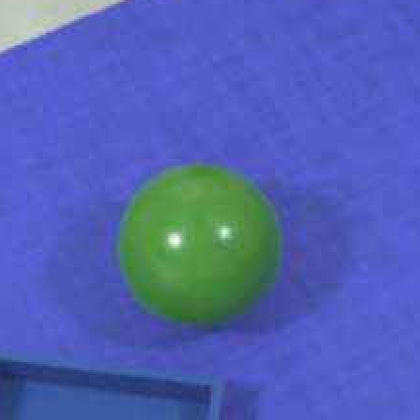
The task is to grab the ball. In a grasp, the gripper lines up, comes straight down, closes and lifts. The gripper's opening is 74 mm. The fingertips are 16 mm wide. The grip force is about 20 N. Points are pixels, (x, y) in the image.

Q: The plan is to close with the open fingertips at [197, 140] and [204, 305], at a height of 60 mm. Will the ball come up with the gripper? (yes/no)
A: no
